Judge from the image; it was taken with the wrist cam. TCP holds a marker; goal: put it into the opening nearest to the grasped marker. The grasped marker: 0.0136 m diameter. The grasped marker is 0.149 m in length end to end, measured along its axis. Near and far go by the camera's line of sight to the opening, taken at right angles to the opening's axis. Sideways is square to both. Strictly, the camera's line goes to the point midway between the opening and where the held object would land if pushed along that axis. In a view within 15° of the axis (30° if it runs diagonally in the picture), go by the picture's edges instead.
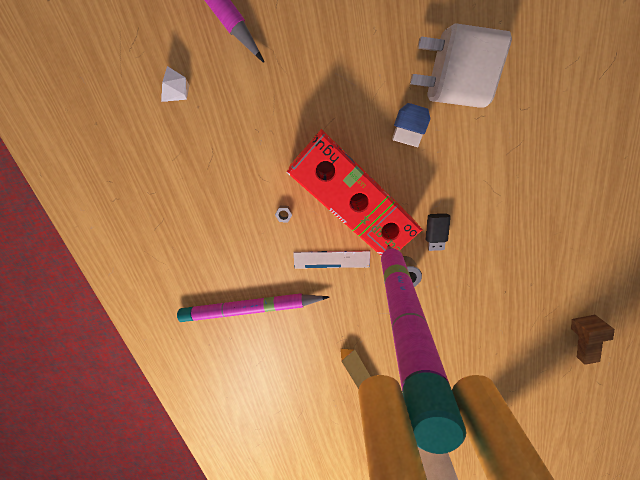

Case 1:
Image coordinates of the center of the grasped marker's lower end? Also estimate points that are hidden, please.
(388, 245)

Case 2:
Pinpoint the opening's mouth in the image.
(390, 231)

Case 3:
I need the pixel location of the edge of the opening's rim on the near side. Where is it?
(387, 224)

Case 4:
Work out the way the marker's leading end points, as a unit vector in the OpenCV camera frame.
[0.13, -0.29, 0.95]

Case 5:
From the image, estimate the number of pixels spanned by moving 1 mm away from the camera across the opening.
1.2

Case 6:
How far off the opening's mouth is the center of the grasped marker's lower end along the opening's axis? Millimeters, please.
27.1 mm

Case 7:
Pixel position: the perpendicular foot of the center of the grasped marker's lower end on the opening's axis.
(398, 245)

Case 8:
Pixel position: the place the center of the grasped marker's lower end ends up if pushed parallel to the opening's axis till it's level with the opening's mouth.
(381, 231)

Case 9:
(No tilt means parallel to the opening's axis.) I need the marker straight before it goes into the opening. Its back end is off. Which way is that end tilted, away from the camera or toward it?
Toward the camera.

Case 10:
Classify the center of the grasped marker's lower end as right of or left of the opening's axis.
left

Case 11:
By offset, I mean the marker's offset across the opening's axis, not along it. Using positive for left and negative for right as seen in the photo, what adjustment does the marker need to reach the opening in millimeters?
-6.4 mm

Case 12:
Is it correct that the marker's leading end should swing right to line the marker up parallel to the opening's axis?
no

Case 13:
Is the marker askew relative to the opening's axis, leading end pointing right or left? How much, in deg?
right, 3 degrees
